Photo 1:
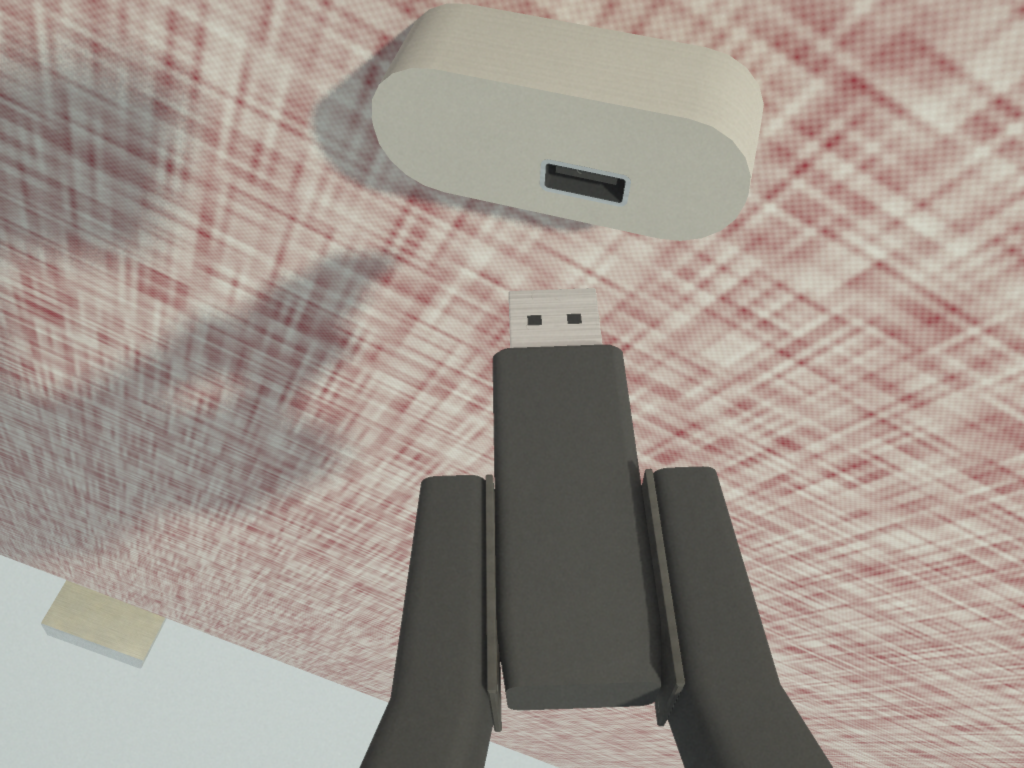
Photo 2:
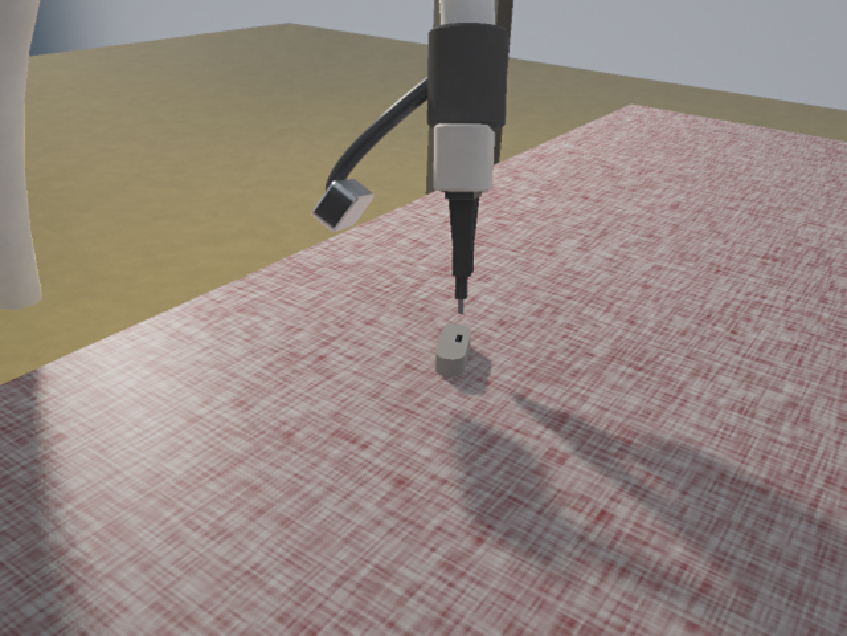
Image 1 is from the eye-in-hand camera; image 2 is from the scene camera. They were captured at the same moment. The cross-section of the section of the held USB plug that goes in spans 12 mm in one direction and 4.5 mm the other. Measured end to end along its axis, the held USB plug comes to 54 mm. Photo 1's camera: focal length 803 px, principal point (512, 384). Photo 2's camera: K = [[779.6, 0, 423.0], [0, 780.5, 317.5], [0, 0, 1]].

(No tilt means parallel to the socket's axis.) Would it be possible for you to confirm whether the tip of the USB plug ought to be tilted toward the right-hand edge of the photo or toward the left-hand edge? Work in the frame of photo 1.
It ought to be tilted toward the right-hand edge.

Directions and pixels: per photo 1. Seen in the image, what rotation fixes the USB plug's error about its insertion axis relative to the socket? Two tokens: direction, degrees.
clockwise 2.7

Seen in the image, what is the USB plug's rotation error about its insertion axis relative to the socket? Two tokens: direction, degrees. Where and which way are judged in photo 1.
anticlockwise 2.7

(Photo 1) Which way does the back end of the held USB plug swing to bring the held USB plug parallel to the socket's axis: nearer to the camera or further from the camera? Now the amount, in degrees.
Further, 7.5 degrees

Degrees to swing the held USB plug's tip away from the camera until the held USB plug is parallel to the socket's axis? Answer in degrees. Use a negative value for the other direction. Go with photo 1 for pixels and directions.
-7.5
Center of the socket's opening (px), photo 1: (584, 183)
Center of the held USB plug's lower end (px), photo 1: (551, 299)
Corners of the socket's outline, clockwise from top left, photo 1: (545, 162), (626, 179), (622, 203), (544, 186)
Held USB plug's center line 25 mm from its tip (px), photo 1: (563, 452)
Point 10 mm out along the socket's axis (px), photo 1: (569, 229)
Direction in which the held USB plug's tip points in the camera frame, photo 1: [-0.03, -0.80, 0.60]
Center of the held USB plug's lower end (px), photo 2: (461, 312)
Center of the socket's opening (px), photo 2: (459, 338)
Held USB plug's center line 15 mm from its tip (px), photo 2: (461, 294)
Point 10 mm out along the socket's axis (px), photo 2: (459, 327)
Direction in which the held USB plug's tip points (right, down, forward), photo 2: [-0.01, 0.98, 0.18]
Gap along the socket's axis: 23.4 mm
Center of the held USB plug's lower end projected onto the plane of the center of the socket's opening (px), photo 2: (459, 338)
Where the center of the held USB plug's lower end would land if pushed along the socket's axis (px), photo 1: (589, 184)

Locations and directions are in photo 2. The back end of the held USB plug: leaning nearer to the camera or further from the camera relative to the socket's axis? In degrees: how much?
Further, 17.8 degrees

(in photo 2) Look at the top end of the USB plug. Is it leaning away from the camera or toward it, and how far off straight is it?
Away from the camera, 17.8 degrees
